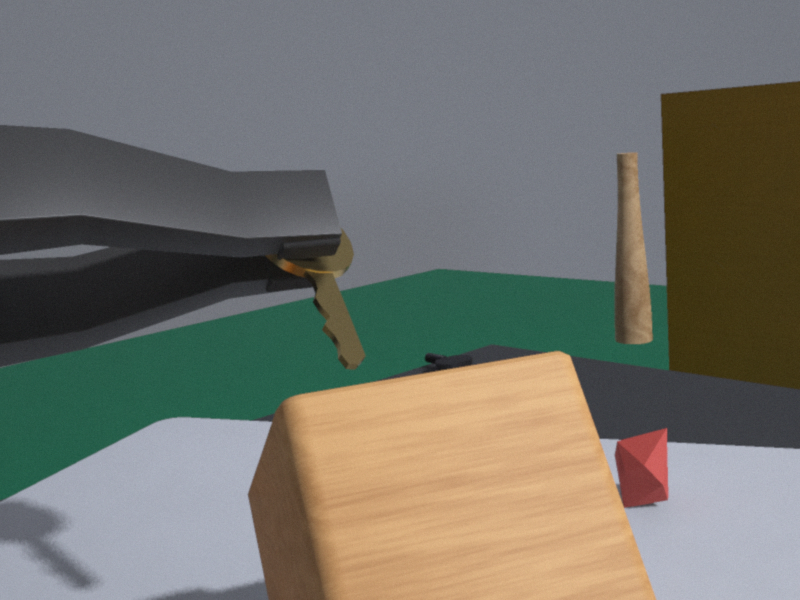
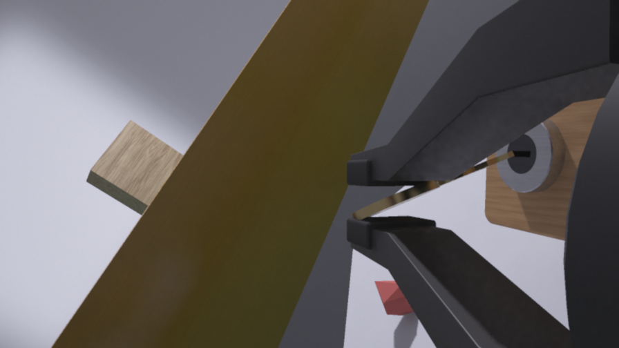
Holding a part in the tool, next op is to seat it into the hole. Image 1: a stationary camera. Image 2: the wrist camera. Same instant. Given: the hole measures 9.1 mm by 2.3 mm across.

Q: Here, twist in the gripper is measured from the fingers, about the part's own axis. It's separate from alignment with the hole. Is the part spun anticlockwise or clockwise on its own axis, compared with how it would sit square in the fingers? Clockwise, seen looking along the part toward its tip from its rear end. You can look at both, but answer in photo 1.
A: Anticlockwise

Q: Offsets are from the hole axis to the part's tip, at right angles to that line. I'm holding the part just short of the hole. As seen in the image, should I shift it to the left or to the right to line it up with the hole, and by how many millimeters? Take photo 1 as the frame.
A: To the right, 8.6 mm

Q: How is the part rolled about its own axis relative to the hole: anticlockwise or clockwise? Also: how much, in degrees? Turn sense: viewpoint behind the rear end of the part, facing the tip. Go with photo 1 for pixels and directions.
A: Anticlockwise, 18 deg

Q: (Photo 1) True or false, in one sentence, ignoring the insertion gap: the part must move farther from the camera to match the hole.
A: True, it must move farther from the camera.

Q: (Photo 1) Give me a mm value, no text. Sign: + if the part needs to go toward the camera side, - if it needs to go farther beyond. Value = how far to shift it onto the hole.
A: -2.5

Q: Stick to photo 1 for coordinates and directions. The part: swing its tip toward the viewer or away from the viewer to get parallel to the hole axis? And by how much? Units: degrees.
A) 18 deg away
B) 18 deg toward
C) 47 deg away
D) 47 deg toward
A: A

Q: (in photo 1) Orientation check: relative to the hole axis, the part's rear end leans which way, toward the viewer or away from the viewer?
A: Away

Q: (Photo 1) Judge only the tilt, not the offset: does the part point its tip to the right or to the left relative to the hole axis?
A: Right
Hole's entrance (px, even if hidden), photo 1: (400, 408)
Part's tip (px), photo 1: (352, 366)
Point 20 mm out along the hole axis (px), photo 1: (379, 332)
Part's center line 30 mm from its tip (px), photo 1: (319, 280)
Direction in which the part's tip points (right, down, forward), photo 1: [0.31, 0.69, -0.65]
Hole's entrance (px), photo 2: (521, 153)
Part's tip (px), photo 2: (510, 154)
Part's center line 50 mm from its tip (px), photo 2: (384, 205)
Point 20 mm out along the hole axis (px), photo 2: (475, 153)
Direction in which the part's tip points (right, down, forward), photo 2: [0.90, -0.33, 0.28]
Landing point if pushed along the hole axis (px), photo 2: (540, 154)
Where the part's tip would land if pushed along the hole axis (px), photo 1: (364, 415)

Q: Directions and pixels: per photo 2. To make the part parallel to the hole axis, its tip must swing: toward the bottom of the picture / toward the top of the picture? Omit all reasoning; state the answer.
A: Down

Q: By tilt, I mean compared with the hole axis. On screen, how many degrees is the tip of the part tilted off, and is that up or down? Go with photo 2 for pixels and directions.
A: 19°, up
